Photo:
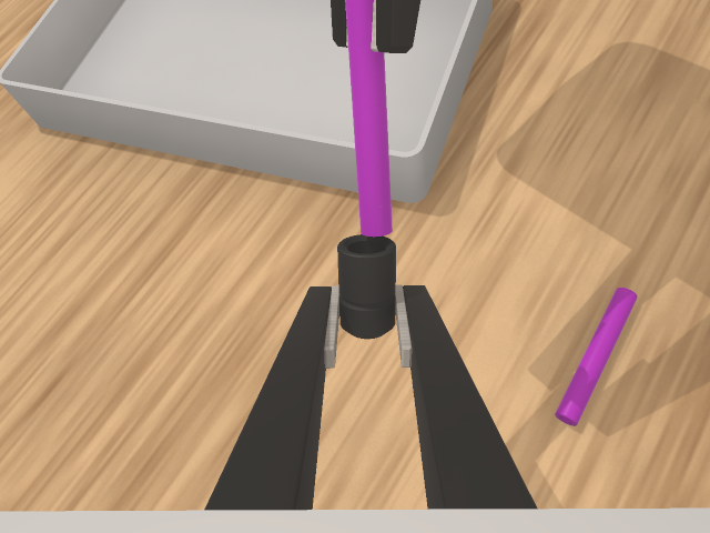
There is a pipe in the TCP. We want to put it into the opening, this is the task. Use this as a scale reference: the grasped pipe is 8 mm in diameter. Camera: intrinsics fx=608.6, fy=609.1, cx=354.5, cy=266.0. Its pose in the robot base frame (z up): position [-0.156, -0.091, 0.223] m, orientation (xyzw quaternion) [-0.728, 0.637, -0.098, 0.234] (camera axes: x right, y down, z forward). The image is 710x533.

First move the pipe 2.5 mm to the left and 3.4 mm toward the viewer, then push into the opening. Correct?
Not yet. Tilt the pipe's rear end 2.8 deg to the right and 2.5 deg toward the viewer, pivoting on its tip. Then make that move, and guide it straight in.

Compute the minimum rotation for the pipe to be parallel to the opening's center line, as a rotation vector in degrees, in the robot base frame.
[3, -2, -2]

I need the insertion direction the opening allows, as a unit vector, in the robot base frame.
[-0.61, 0.00, -0.79]

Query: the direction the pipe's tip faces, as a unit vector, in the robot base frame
[-0.64, -0.06, -0.77]
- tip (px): (376, 231)
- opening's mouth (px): (366, 244)
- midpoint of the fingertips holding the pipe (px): (370, 49)
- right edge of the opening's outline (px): (386, 244)
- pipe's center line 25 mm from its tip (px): (370, 130)
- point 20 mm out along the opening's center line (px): (365, 165)
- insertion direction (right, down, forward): [0.02, 0.91, 0.42]
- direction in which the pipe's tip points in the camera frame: [0.07, 0.92, 0.38]
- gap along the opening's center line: 2.1 mm
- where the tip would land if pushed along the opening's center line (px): (376, 239)
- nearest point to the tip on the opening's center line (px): (366, 236)
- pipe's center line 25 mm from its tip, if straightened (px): (376, 131)
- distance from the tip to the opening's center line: 4.2 mm
